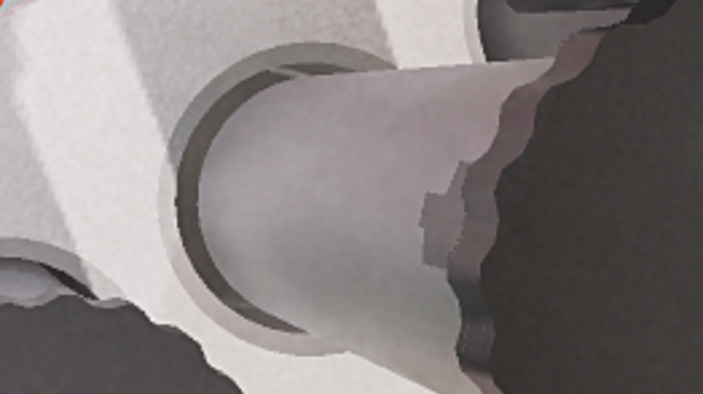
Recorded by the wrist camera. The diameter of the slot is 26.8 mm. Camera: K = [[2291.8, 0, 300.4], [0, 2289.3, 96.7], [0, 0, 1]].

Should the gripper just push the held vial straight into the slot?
Yes. It's lined up and straight, so slide it straight in.
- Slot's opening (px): (313, 199)
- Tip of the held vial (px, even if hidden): (318, 199)
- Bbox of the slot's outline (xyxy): [178, 63, 445, 335]
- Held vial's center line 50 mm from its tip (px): (453, 224)
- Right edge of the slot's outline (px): (446, 197)
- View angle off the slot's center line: 12 degrees
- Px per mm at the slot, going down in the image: 10.2

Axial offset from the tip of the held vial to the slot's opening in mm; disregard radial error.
Unclear from nearly end-on: probably 0 to 6 mm. A look from the side would help.
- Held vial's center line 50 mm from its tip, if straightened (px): (453, 228)
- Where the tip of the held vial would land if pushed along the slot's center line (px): (316, 199)
